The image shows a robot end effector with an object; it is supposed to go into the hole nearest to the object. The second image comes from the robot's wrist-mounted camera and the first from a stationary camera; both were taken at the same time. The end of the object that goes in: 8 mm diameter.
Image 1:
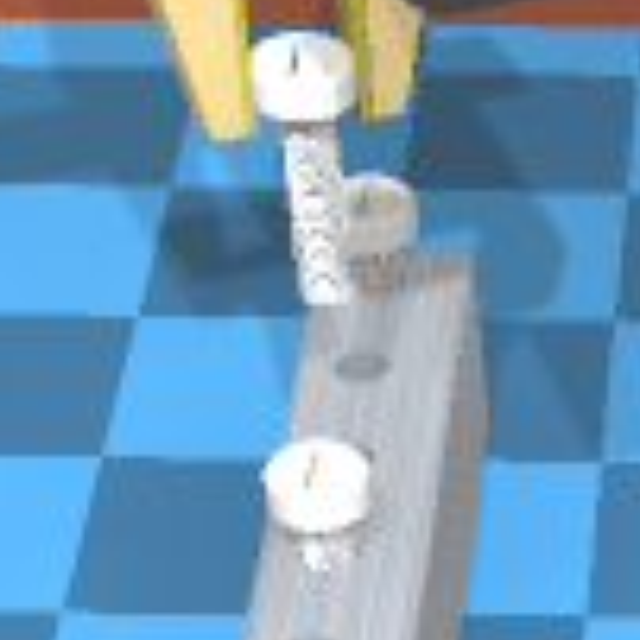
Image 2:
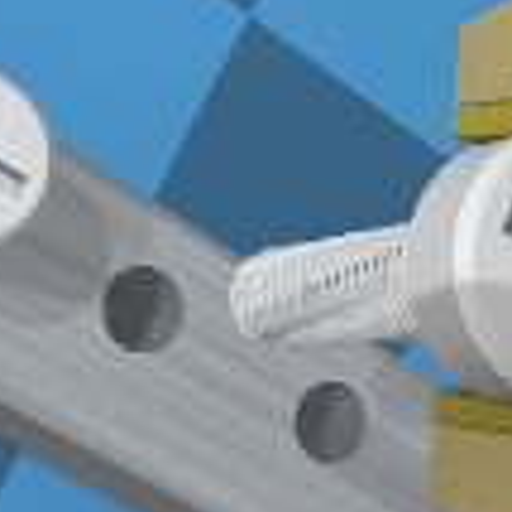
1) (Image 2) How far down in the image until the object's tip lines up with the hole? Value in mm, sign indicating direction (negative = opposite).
-0.6
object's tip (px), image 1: [327, 291]
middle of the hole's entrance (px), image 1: [345, 457]
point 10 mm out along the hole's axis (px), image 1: [338, 404]
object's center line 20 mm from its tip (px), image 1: [313, 174]
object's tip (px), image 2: [273, 298]
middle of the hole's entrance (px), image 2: [143, 309]
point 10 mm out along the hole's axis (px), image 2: [180, 304]
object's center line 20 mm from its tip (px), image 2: [400, 284]
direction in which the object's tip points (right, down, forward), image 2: [-0.45, 0.03, 0.89]
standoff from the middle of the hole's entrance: 30.0 mm
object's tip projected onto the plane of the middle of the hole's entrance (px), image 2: [143, 316]
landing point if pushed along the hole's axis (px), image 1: [349, 456]

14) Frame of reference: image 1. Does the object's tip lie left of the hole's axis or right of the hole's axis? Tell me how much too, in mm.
0.6 mm right

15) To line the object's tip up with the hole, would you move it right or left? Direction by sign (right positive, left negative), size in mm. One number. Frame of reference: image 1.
-0.6
